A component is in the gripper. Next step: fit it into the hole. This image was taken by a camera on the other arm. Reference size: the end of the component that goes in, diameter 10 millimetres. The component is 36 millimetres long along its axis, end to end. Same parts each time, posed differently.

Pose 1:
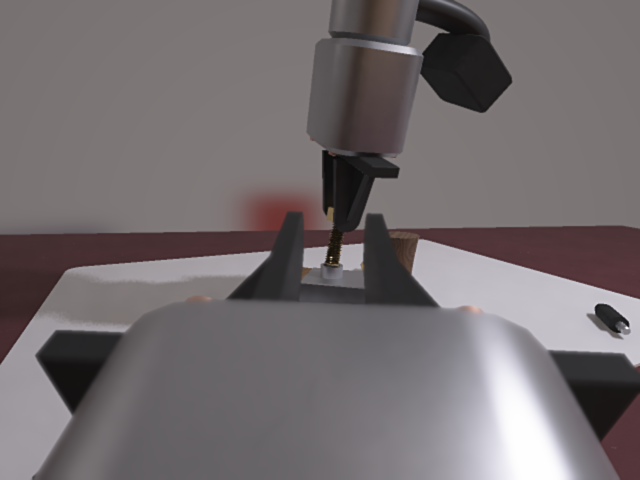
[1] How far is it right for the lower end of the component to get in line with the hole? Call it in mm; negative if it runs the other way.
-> 0.0
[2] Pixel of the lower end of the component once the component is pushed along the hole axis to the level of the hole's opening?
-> [331, 266]

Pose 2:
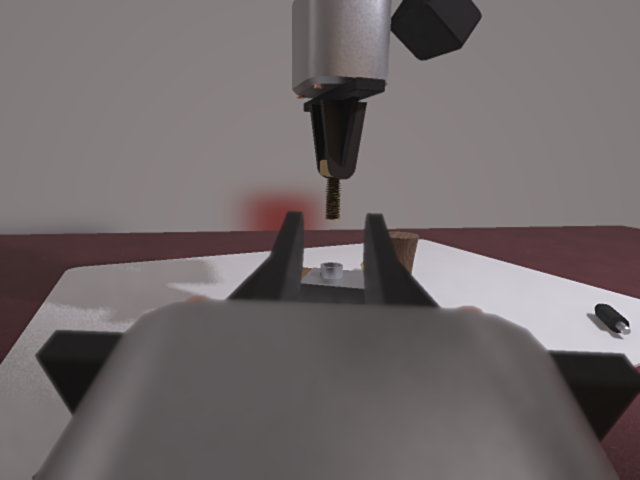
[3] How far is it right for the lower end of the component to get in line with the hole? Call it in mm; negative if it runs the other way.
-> 0.0
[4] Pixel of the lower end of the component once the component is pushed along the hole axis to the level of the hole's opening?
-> [331, 265]

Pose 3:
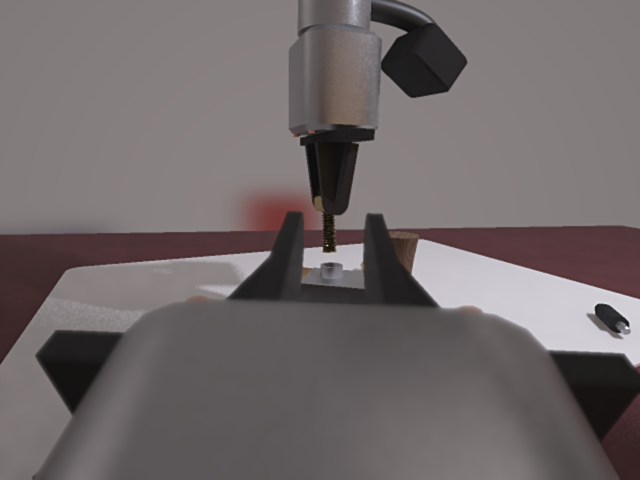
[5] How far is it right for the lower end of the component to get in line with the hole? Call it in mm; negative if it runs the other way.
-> 1.5
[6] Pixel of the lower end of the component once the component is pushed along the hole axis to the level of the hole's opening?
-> [329, 263]

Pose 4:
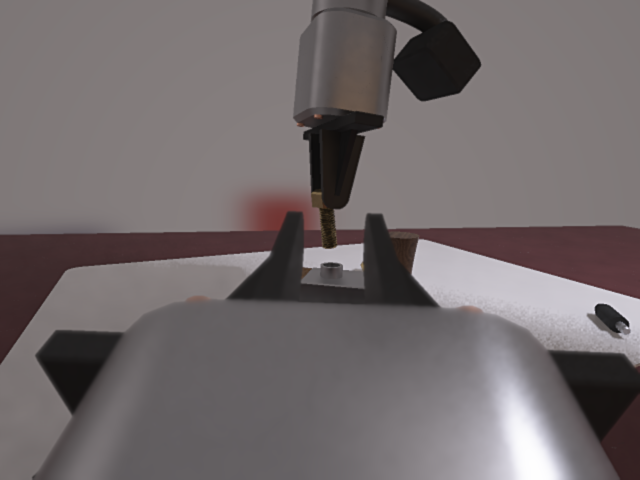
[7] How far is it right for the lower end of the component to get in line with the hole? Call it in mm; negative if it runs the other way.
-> 1.4
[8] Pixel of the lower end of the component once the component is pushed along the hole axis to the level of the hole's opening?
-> [329, 265]

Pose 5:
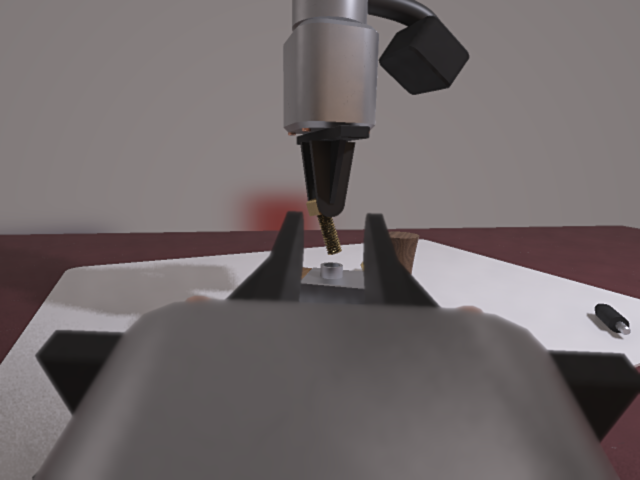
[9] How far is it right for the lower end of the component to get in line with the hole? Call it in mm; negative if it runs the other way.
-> -2.0
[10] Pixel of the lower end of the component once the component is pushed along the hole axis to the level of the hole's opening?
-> [334, 265]

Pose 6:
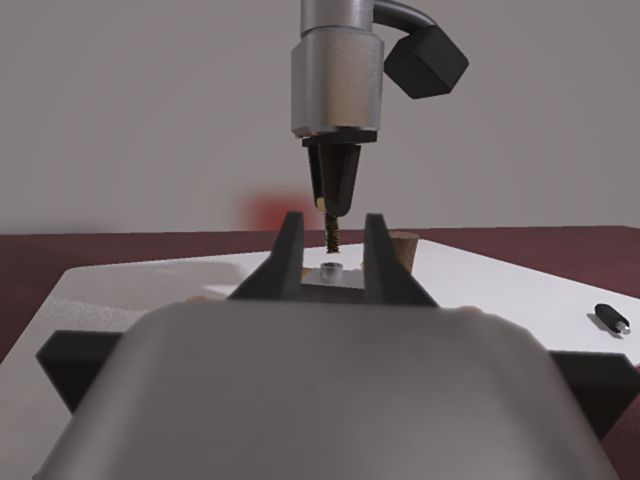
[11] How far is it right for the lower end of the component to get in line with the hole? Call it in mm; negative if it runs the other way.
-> -0.9
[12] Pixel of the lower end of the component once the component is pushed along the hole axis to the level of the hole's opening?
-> [332, 264]

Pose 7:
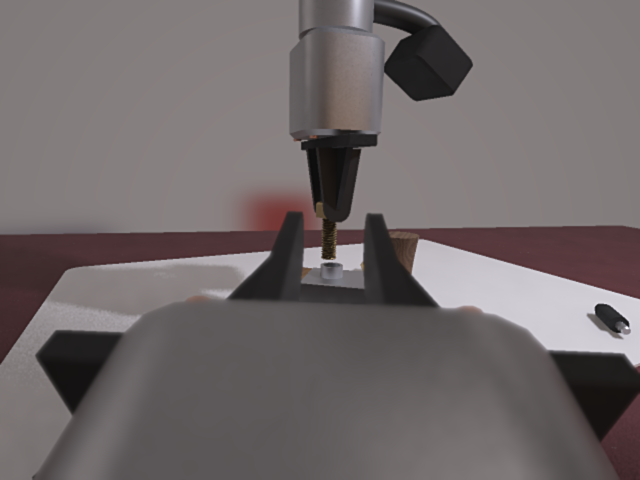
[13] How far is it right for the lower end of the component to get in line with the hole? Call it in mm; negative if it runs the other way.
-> 2.1
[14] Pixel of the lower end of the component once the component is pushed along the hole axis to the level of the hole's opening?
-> [328, 264]
